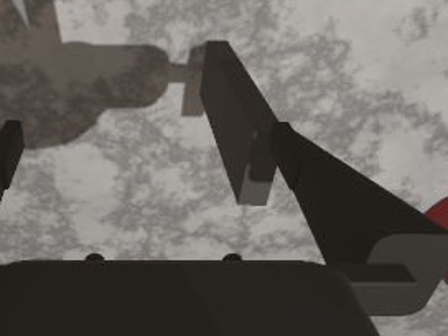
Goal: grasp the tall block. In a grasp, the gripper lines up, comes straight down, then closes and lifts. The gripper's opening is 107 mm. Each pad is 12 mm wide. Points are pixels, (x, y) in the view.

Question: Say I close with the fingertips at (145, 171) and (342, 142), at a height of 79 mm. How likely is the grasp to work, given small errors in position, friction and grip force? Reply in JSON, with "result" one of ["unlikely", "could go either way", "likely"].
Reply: {"result": "likely"}
